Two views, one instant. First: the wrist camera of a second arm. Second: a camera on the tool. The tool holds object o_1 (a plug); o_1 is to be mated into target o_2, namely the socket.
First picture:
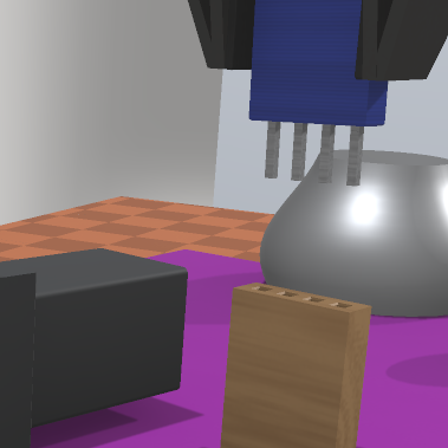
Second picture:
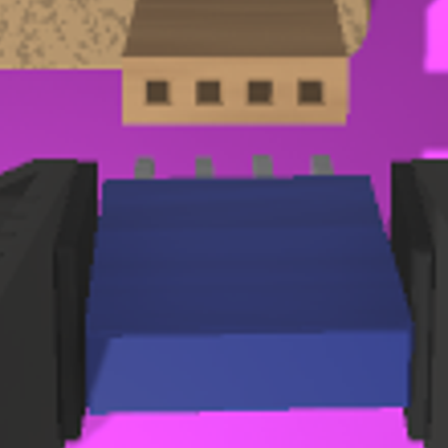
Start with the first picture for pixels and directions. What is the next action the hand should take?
It's lined up and straight, so slide it straight in.
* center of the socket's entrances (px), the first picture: (300, 296)
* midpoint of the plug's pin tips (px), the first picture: (311, 181)
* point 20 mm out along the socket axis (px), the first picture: (312, 176)
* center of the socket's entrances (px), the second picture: (234, 91)
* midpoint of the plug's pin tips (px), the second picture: (232, 163)
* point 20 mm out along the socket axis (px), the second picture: (233, 170)
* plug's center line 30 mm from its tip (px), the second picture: (247, 343)
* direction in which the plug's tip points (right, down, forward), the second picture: [-0.04, -0.25, 0.97]
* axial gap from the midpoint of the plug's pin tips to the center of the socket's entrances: 0.019 m
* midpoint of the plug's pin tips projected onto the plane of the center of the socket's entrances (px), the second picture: (234, 88)
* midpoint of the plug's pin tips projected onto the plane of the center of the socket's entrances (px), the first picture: (300, 297)
